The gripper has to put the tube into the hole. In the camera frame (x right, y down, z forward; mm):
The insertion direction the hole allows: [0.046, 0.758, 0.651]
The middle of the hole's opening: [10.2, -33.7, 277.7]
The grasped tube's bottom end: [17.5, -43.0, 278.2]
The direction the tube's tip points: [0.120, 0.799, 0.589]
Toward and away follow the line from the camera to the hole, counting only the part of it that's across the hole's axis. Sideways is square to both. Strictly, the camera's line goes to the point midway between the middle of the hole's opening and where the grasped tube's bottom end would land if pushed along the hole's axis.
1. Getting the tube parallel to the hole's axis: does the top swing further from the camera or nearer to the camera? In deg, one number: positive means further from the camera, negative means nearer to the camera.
-4.1

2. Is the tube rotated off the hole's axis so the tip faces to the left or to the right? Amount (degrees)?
right, 4.4 deg

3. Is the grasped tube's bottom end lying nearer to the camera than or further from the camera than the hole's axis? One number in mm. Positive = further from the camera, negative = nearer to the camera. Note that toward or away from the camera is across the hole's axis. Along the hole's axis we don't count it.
6.6

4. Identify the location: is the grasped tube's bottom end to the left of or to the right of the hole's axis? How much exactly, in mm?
right, 7.4 mm
